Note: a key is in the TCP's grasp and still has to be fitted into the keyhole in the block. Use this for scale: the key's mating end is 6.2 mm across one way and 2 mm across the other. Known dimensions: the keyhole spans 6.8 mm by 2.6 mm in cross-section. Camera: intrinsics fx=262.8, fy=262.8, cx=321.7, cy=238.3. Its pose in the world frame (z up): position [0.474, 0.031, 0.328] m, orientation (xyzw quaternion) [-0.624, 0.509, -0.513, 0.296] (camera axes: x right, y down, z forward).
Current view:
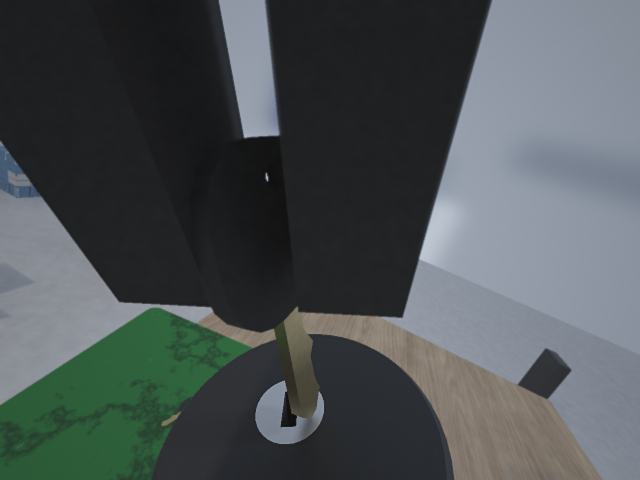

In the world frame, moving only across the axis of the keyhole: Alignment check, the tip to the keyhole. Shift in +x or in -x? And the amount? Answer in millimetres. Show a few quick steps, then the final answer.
Move right ≈ -3.2 mm, along [0.12, -0.92, 0.37]
Move away from the camera ≈ 2.3 mm, along [0.99, 0.11, -0.04]
x: -3.2 × 0.12 + 2.3 × 0.99 = 1.9 mm
Answer: +x, 1.9 mm
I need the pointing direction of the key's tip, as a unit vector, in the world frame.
[0.01, -0.44, -0.90]
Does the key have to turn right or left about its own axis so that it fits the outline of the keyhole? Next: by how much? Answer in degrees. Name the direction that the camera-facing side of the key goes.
right, 27°
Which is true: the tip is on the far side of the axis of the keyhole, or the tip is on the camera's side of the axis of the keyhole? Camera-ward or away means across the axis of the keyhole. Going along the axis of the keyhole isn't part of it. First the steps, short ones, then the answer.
Tip at (308, 411), keyhole at (290, 407)
Gap along the axis ≈ 1.4 mm
Pushed straight in, it lands at (309, 417)
Its miss has a component of 12.4 px towards the camera
Scale that way ≈ 5.35 px/mm
Offset = 12.4 / 5.35 = 2.3 mm
Answer: camera's side
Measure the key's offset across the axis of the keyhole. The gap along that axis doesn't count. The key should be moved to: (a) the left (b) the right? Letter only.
a
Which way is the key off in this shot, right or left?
It's off to the right.
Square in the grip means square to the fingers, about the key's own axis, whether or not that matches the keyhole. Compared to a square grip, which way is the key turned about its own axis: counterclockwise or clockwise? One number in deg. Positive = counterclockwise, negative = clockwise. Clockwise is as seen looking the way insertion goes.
-22
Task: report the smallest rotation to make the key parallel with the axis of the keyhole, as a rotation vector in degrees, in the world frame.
[4, 0, 0]
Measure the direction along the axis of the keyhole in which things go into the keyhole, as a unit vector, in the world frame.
[0.00, -0.37, -0.93]
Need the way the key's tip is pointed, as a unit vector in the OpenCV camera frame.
[0.11, 0.93, 0.34]
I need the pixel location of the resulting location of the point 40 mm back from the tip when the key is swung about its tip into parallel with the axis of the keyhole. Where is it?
(291, 171)
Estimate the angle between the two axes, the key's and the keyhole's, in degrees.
4°
